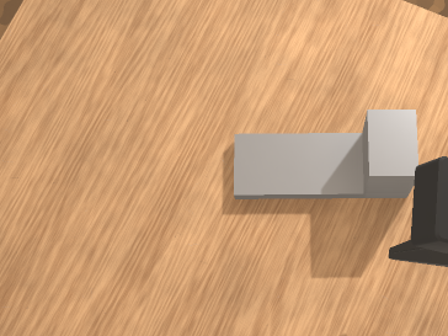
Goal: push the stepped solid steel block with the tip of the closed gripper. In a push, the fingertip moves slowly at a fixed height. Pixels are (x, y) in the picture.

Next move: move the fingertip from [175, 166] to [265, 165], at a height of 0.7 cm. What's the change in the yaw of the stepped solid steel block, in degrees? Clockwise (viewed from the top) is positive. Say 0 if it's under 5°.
0
